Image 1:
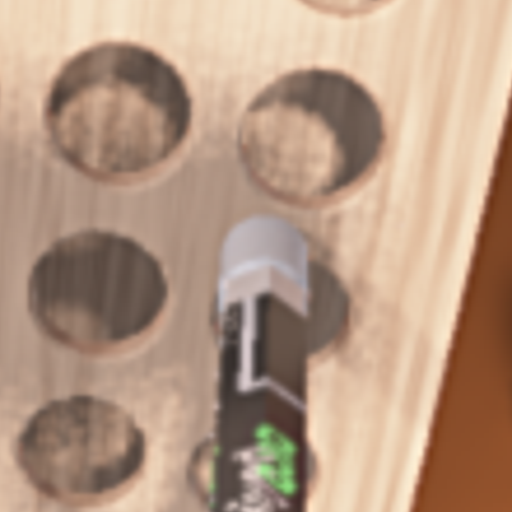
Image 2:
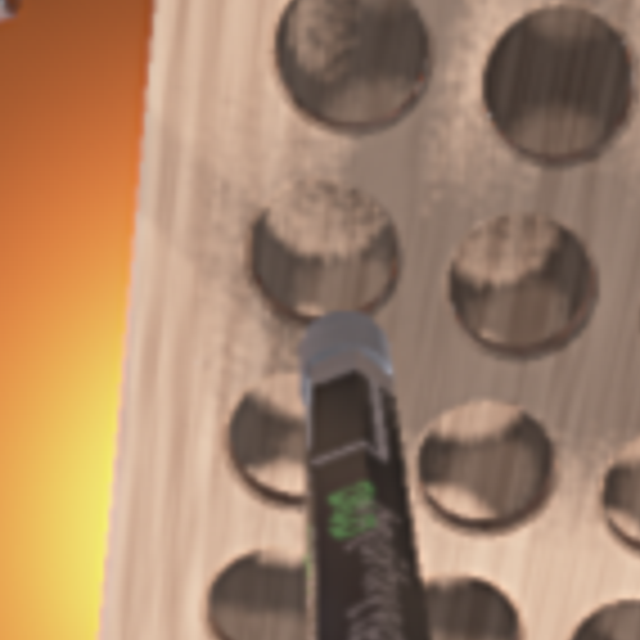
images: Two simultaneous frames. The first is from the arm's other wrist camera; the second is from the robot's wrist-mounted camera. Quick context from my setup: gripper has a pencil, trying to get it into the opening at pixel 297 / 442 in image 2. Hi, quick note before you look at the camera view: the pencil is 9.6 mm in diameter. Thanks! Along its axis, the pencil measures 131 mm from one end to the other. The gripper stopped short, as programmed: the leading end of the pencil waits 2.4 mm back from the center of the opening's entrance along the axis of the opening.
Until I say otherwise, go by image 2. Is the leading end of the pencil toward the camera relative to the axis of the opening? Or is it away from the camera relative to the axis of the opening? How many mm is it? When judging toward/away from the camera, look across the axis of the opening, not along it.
toward, 12 mm
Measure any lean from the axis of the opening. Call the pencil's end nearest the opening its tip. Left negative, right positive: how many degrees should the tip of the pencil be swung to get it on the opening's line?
3°
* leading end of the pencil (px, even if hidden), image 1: (264, 252)
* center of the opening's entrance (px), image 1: (314, 143)
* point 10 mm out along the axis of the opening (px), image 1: (319, 180)
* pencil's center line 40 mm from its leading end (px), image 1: (258, 432)
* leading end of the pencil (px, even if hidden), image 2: (344, 350)
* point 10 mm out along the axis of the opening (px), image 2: (292, 477)
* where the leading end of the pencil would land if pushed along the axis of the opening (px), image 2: (344, 343)
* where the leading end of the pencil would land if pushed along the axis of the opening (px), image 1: (264, 243)
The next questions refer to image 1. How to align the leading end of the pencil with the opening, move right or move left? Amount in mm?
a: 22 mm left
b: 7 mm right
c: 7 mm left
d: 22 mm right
b
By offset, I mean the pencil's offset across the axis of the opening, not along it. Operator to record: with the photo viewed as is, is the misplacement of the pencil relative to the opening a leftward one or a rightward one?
Leftward
